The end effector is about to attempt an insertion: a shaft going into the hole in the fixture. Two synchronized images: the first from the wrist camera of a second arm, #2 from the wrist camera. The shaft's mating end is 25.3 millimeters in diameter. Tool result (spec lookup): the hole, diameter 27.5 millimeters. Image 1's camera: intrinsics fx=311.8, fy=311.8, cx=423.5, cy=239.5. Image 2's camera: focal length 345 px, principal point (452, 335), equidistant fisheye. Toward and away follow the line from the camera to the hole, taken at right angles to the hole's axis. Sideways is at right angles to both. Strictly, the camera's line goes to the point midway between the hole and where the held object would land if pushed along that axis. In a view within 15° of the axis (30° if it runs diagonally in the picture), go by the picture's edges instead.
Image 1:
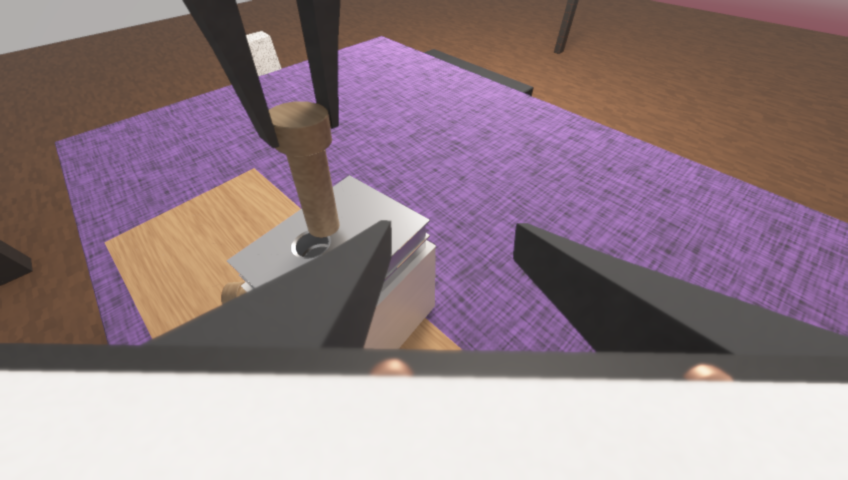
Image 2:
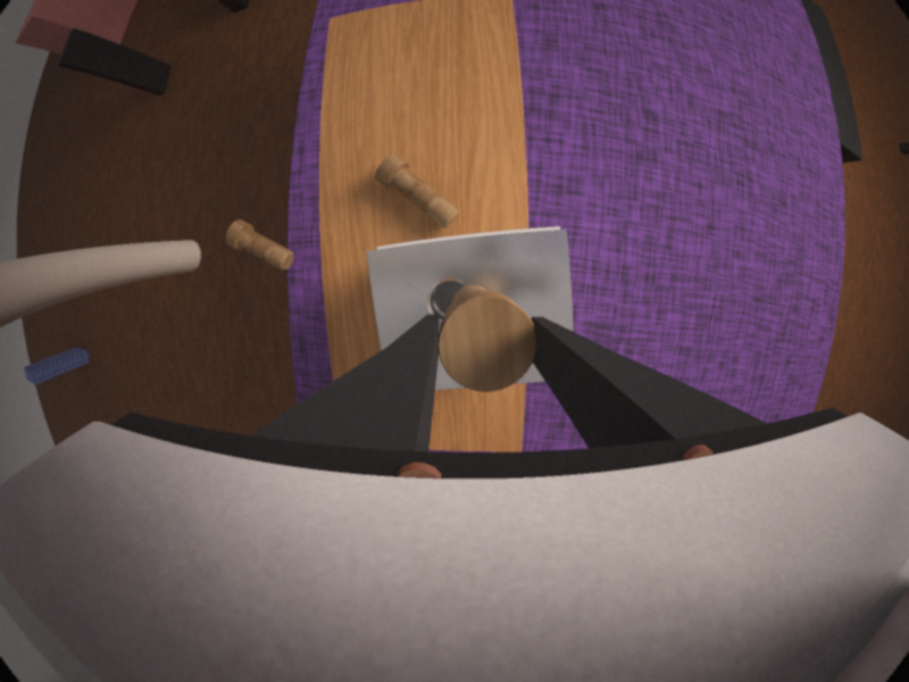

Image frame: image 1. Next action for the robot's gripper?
Tilt the shaft's back end 6° to the left, pivoting on its tip. Move the shaft 14.1 mm to the left and 3.6 mm toward the viewer. Then guide it straight in.
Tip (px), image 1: (324, 228)
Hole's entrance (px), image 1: (311, 243)
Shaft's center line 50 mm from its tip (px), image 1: (312, 177)
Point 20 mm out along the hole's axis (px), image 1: (303, 227)
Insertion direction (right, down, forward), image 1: [0.02, 0.64, 0.77]
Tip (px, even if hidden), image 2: (472, 304)
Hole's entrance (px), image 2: (450, 301)
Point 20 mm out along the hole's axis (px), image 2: (446, 306)
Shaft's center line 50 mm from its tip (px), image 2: (478, 320)
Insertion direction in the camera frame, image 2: [0.10, -0.24, 0.97]
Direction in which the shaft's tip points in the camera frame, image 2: [-0.01, -0.24, 0.97]
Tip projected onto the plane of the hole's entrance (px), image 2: (472, 302)
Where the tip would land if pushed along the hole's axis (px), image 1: (326, 234)
